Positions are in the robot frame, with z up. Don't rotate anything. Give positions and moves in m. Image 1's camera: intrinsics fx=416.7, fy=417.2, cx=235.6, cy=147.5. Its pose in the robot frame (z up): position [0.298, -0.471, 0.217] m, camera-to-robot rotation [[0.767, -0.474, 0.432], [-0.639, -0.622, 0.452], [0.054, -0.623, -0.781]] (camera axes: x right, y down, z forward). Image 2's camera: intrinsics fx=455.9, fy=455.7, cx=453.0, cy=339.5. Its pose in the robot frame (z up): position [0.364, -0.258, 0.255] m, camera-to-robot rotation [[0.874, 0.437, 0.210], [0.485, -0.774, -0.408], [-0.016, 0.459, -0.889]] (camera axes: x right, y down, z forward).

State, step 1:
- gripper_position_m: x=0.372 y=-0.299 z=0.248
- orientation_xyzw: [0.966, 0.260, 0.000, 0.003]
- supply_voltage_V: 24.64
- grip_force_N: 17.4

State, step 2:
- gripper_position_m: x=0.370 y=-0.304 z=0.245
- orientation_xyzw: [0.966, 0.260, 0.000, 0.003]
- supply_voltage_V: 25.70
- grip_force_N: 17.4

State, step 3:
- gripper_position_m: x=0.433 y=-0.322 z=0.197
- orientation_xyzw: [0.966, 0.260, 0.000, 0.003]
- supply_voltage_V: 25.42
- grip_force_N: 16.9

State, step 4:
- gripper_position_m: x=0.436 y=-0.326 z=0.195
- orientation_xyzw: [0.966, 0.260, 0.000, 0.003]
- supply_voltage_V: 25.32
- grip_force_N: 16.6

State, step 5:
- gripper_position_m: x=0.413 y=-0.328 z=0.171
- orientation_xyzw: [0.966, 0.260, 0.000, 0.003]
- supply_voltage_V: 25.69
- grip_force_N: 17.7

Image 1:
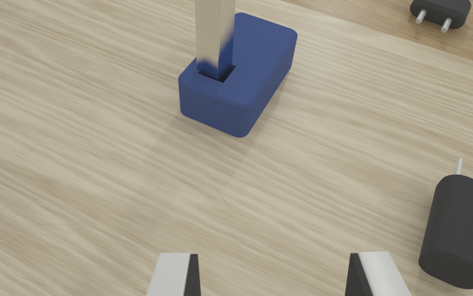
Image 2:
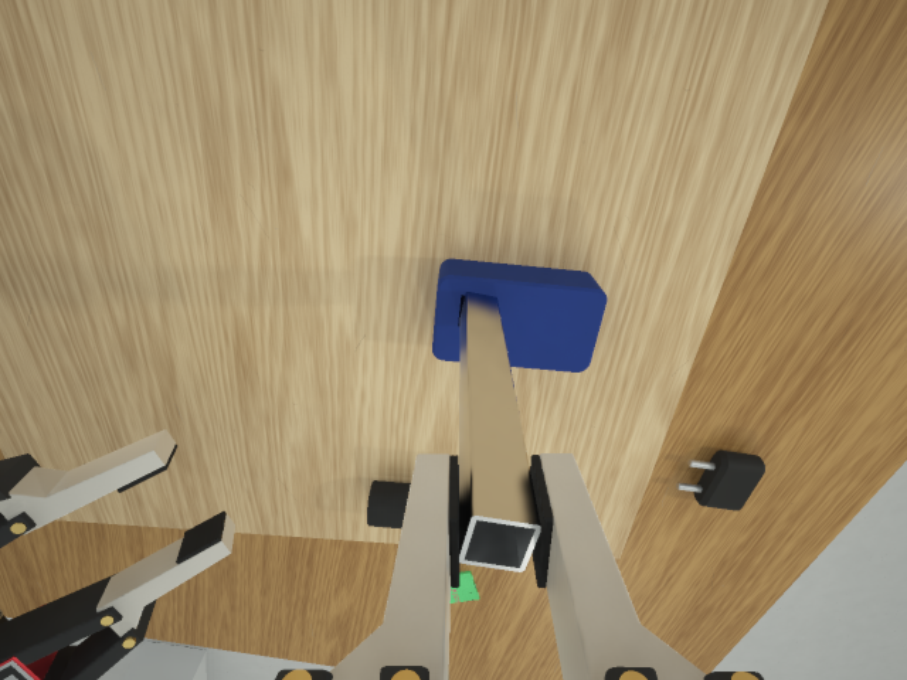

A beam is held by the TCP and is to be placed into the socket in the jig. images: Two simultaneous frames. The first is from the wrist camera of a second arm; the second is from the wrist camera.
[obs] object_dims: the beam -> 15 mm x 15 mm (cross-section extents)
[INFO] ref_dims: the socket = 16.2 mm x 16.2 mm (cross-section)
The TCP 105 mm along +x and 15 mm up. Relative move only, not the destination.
x=0.105 y=0.000 z=0.015

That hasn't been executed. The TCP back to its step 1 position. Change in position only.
x=-0.041 y=0.029 z=0.077

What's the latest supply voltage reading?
25.69 V

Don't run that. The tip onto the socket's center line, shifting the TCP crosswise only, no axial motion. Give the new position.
x=0.413 y=-0.330 z=0.171
